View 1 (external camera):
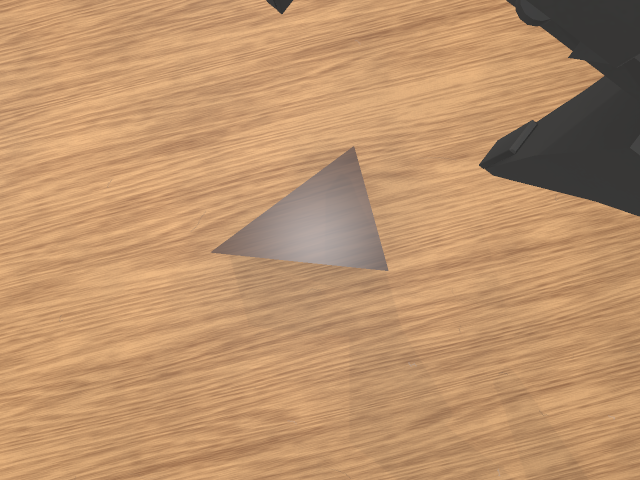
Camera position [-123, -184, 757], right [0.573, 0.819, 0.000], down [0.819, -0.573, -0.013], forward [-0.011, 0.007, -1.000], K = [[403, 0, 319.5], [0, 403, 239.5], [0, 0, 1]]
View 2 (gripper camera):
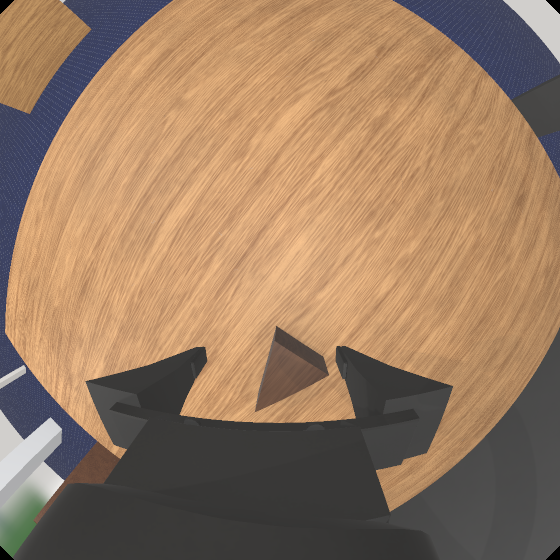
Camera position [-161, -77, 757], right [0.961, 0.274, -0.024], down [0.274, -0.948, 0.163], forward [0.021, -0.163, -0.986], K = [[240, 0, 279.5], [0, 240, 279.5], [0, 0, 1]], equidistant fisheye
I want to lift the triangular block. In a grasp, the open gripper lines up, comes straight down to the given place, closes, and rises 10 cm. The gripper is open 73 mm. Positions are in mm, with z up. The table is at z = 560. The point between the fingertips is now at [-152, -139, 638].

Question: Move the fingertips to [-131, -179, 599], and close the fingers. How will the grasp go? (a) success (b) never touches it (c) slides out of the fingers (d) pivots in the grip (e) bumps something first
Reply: b

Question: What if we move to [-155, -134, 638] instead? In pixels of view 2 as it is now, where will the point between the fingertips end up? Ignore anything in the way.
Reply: [266, 345]

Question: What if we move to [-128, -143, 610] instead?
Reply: [305, 349]

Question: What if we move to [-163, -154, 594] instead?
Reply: [254, 340]

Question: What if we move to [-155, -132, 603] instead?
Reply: [270, 321]

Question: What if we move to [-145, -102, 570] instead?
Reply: [296, 276]

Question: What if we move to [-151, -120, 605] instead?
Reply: [281, 308]

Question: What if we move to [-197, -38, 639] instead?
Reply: [238, 149]
